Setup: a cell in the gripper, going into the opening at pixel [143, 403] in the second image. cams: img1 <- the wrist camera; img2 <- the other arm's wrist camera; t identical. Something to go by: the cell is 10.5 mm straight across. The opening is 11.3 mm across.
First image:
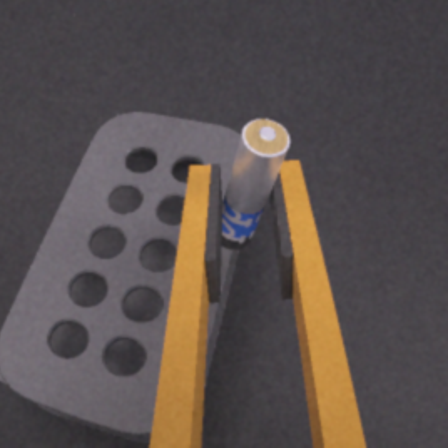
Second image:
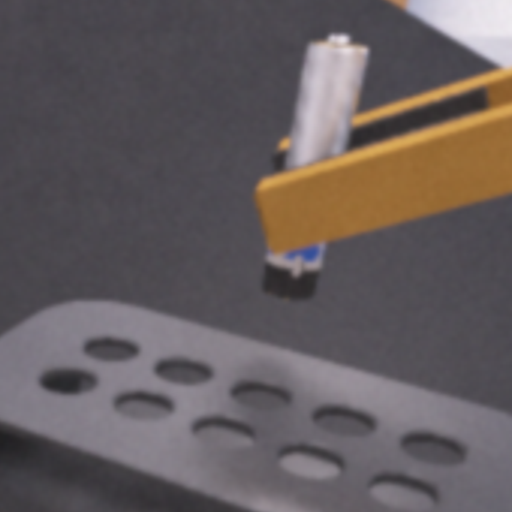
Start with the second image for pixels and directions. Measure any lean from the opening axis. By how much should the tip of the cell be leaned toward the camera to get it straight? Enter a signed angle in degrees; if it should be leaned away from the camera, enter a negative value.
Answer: -9°
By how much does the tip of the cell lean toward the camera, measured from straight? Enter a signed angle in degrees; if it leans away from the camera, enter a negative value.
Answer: 9°
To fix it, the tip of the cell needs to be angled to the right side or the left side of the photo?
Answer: It needs to be angled to the right side.
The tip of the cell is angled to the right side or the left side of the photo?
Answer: It is angled to the left side.
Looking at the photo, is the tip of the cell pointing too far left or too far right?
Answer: It's pointing too far left.
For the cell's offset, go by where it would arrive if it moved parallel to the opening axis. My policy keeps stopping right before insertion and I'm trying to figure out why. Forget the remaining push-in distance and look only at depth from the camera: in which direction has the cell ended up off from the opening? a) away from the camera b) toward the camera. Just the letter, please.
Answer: a
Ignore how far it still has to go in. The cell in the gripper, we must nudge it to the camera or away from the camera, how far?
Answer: To the camera, 31 mm.
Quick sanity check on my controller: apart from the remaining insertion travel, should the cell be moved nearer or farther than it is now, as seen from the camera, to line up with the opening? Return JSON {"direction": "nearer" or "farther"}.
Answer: {"direction": "nearer"}
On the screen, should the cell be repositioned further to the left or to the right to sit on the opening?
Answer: It should be repositioned further to the left.
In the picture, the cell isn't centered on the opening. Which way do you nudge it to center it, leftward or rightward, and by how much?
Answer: Leftward, 24 mm
